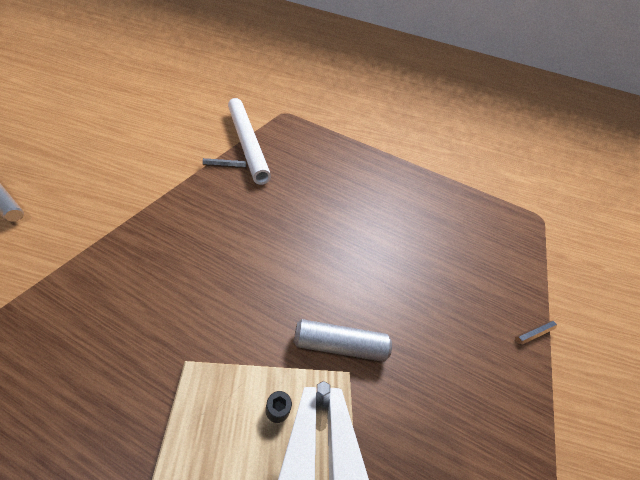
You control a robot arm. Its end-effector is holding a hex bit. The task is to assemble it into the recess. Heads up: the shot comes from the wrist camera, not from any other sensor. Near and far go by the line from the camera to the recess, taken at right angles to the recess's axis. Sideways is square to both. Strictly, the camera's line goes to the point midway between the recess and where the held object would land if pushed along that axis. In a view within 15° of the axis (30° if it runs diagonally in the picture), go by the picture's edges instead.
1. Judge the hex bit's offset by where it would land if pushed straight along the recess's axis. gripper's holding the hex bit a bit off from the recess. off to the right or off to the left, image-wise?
to the right
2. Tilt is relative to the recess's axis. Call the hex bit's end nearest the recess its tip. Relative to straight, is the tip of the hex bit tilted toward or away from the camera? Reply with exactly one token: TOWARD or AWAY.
TOWARD
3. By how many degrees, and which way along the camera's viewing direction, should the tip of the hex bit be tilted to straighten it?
2° away from the camera
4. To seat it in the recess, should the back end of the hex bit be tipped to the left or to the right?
right
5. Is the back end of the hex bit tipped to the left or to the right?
left
